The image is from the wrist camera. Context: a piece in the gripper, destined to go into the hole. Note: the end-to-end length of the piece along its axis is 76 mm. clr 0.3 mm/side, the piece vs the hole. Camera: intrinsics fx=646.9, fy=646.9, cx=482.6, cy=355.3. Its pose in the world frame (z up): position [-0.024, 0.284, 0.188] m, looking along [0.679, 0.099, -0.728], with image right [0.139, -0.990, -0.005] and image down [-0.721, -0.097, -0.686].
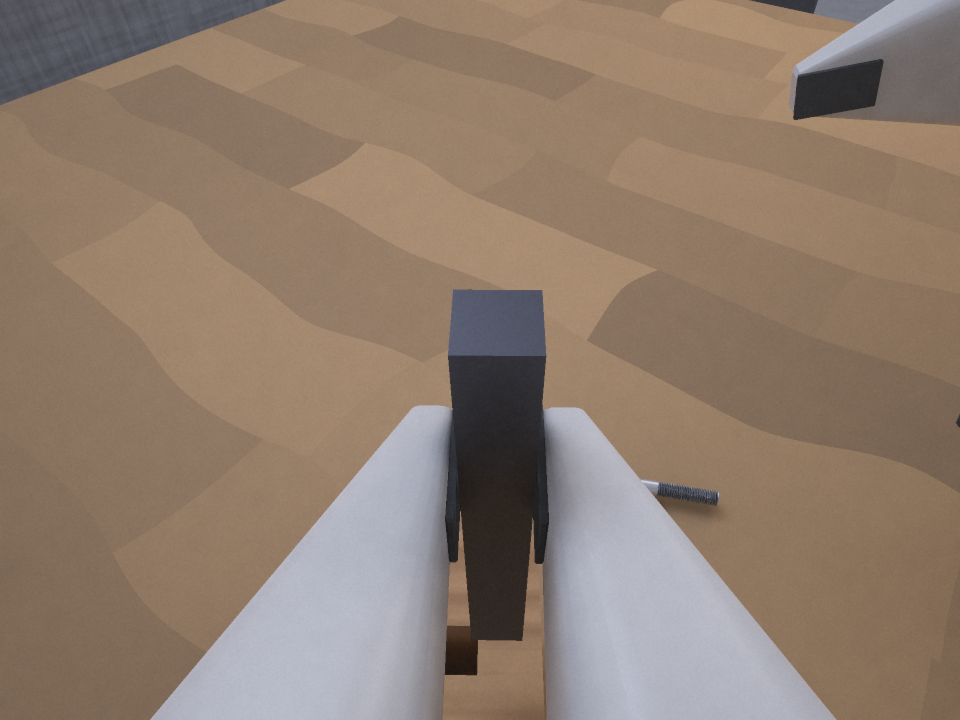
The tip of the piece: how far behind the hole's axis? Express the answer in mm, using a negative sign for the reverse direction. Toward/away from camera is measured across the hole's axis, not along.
-1.2

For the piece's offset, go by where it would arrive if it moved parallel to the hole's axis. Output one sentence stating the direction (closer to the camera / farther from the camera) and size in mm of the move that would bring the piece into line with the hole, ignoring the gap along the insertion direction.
Move it 1.2 mm farther from the camera.

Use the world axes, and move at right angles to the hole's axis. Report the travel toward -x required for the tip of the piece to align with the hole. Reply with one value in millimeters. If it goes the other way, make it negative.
0.5

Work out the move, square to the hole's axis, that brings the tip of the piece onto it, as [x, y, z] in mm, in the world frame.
[-0.5, 8.7, 0.0]

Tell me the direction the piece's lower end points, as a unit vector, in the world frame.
[0.02, -0.01, -1.00]

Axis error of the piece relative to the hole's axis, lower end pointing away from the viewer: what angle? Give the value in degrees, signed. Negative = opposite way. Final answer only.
1

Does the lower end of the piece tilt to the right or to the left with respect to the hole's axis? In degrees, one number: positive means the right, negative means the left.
1

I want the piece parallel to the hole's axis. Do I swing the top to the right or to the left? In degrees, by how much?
right, 1 degree
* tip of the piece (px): (497, 614)
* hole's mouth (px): (454, 649)
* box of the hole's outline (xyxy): [428, 625, 478, 675]
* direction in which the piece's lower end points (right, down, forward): [0.02, 0.67, 0.74]
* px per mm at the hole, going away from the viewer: 5.0
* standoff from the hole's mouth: 20.3 mm
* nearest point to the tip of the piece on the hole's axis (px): (450, 610)
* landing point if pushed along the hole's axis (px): (496, 653)
